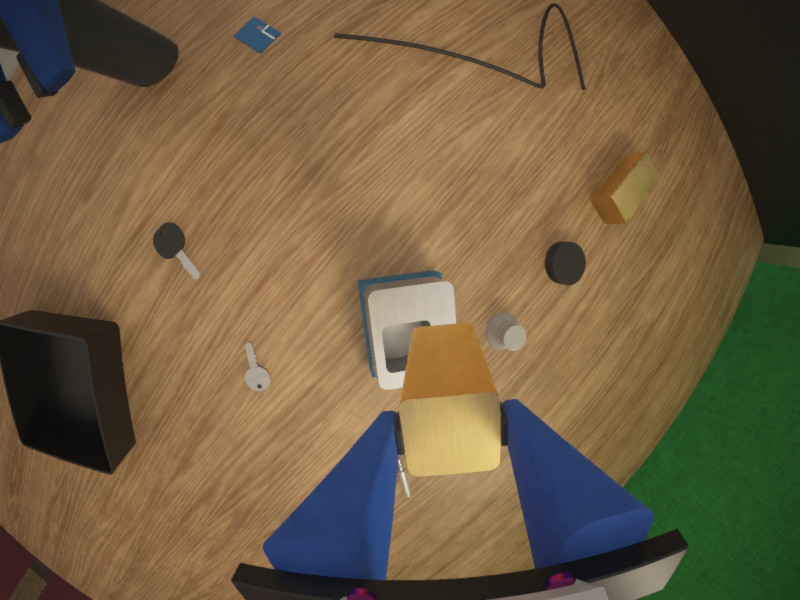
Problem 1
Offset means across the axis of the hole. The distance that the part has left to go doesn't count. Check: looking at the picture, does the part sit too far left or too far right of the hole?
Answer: Too far right

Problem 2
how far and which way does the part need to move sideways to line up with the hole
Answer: 8.2 mm left

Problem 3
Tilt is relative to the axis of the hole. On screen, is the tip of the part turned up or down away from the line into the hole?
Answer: up

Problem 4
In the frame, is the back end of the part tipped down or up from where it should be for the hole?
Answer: down

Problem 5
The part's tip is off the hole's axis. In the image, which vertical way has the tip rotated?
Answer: Up

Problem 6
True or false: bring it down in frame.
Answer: True

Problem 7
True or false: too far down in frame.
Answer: False

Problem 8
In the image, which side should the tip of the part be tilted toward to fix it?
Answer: Left

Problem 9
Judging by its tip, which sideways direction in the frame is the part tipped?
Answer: Right

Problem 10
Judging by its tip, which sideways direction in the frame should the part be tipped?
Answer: Left
